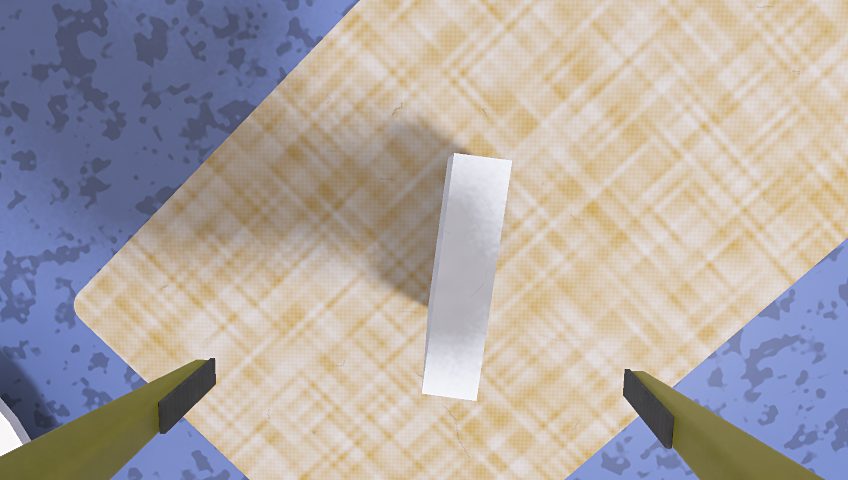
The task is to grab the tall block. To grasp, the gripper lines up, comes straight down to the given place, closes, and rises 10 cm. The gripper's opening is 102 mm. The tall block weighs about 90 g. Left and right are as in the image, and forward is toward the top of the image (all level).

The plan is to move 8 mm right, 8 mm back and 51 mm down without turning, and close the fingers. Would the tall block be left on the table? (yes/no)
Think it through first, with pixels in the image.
Open fingertips: [298, 338] and [594, 345]
Their height above the table: 60 mm
Way in: clear.
The fingers overlap it by 35 mm from their tips.
Width at the pads: 16 mm
Once gripped, the pads press on it about 5° from head-on.
Weight: about 90 g
Center of mass: [459, 253], 29 mm horizontally from the middle of where it's gripped
The pads can hold that.
Answer: no

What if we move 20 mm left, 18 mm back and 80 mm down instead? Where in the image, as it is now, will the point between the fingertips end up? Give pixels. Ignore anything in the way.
[375, 342]

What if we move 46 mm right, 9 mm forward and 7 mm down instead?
[595, 333]

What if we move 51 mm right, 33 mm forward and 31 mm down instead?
[594, 230]

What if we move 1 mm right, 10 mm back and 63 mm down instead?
[426, 338]

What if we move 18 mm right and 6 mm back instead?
[490, 401]

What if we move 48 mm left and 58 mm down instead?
[289, 313]

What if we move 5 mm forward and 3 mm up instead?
[417, 359]
